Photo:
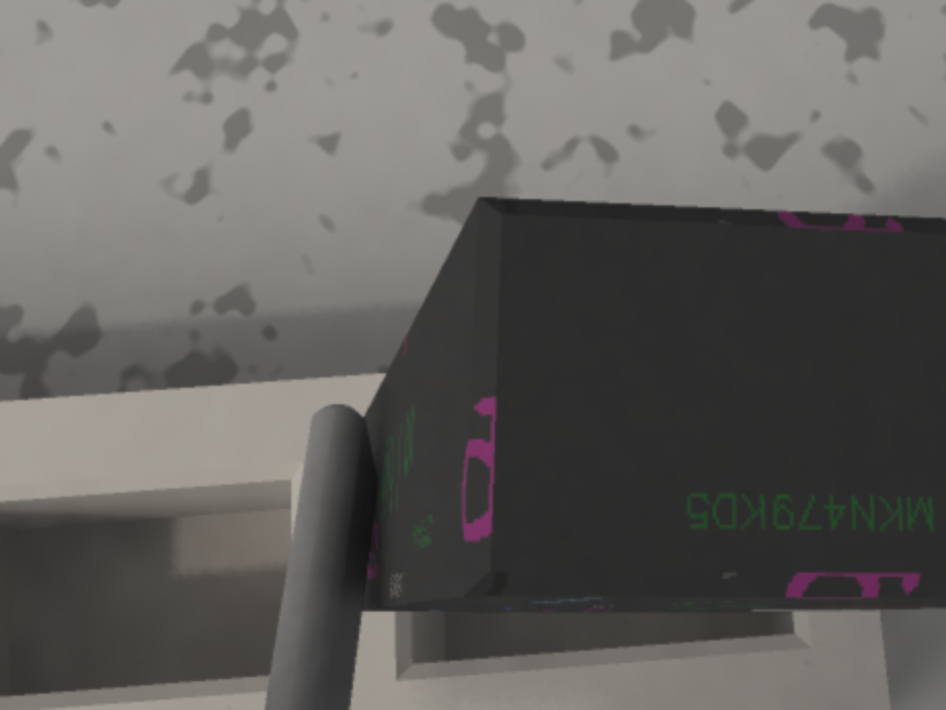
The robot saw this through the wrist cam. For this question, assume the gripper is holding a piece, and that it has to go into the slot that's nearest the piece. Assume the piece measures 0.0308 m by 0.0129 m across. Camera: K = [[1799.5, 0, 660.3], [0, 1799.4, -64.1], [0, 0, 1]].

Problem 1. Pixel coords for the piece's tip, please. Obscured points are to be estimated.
[565, 518]

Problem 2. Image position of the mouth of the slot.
[598, 550]

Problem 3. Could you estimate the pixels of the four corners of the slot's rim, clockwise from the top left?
[406, 469], [777, 440], [795, 633], [410, 664]

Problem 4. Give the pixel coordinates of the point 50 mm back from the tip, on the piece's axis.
[729, 462]

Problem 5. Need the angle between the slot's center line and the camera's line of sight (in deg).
3°

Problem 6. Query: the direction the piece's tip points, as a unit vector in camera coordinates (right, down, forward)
[-0.21, 0.35, 0.91]

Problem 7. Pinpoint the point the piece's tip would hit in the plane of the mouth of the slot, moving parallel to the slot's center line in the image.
[582, 547]

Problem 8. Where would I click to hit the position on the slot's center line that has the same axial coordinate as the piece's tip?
[585, 522]

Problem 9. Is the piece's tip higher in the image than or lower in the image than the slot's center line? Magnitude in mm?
Higher, 0.2 mm

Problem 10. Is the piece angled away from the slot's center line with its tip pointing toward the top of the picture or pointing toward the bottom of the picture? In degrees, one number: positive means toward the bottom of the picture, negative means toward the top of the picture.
-1

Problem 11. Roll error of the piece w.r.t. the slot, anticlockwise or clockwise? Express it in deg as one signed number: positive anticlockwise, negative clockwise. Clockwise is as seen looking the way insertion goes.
-4

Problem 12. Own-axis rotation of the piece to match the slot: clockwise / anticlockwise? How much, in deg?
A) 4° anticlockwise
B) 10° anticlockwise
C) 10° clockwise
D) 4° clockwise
A

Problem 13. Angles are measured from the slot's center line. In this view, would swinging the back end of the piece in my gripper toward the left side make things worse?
No

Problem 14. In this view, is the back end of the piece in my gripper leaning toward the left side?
No
